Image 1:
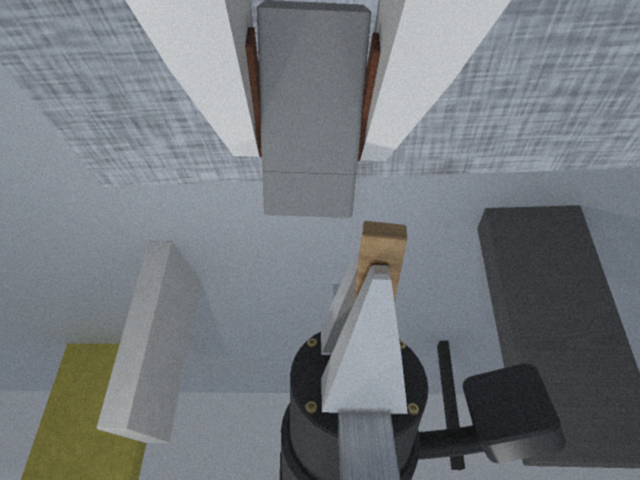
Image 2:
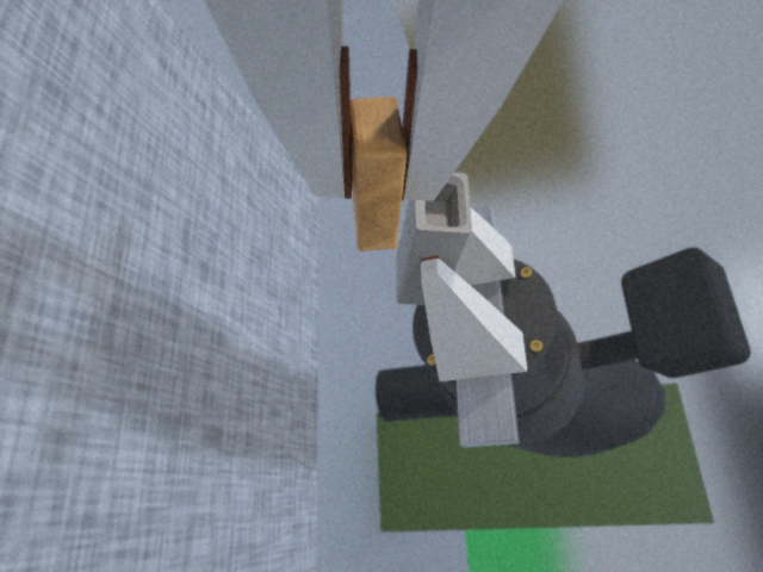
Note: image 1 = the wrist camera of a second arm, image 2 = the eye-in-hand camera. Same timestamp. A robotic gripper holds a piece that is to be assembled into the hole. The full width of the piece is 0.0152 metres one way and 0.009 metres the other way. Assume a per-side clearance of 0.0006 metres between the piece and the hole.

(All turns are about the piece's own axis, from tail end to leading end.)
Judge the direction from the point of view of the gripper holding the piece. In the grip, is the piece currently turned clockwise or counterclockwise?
counterclockwise
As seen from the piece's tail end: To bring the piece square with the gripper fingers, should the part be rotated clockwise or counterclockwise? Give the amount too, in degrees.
clockwise, 8 degrees
